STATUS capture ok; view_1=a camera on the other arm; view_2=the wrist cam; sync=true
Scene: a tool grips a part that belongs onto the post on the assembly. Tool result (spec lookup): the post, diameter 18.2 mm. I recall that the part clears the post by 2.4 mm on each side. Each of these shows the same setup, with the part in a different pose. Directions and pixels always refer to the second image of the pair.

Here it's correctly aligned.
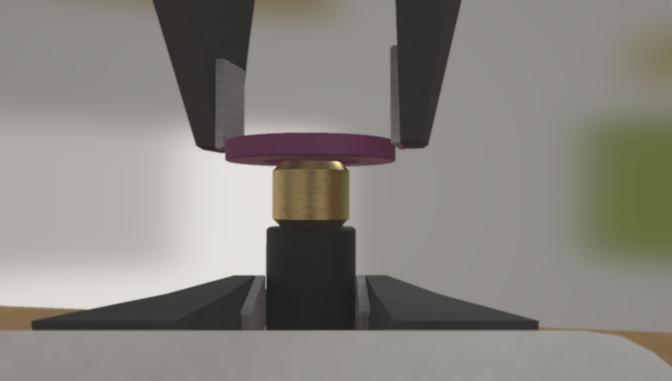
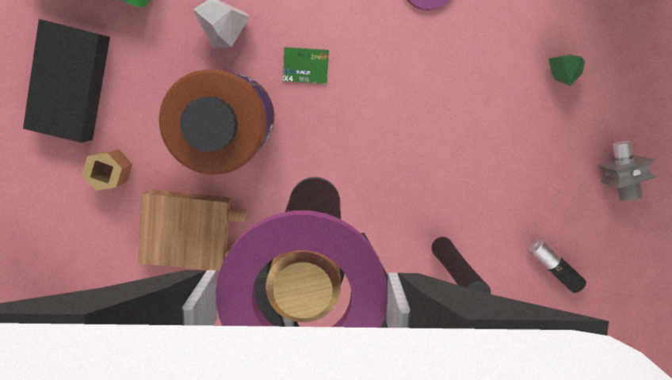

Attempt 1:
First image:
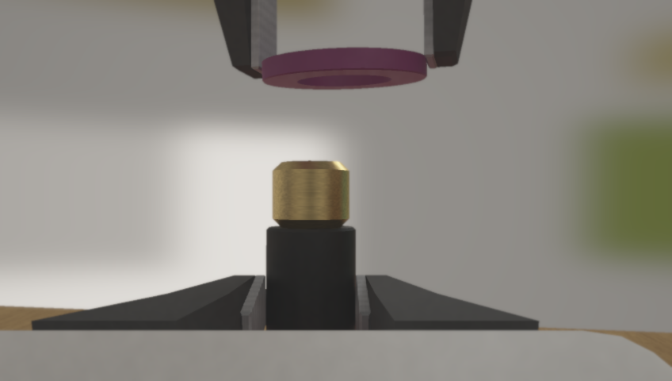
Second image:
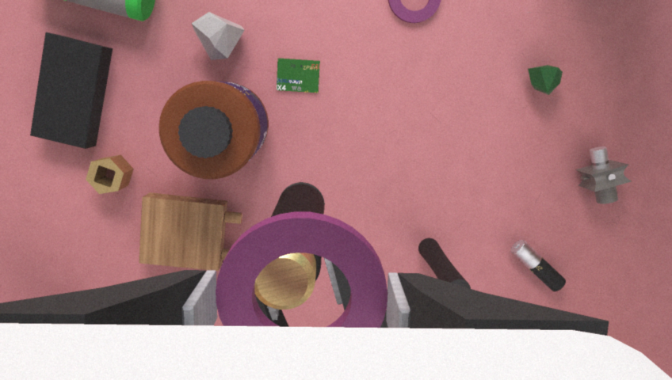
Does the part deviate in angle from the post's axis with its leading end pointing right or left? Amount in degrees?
Left, 1°
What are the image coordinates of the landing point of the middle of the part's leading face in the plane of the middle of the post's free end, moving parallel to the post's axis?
(306, 262)
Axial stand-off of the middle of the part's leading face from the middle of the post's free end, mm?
20 mm

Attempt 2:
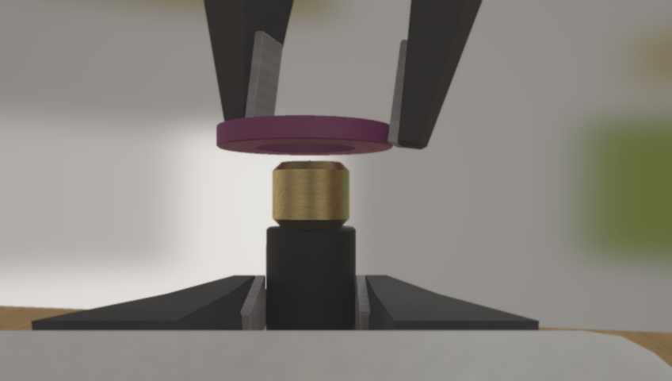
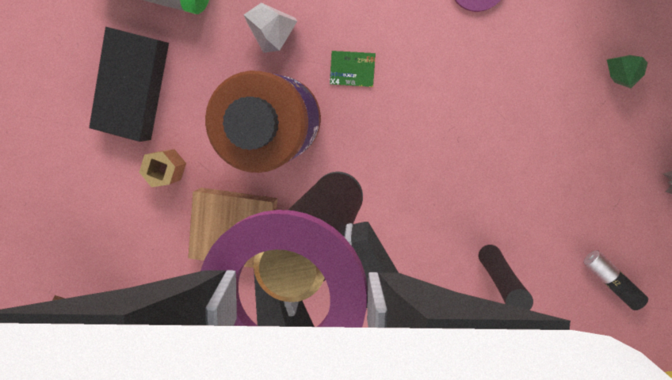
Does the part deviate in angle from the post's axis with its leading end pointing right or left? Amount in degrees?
0°
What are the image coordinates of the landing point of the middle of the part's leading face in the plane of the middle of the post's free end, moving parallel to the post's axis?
(287, 286)
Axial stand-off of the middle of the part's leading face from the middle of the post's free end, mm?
3 mm
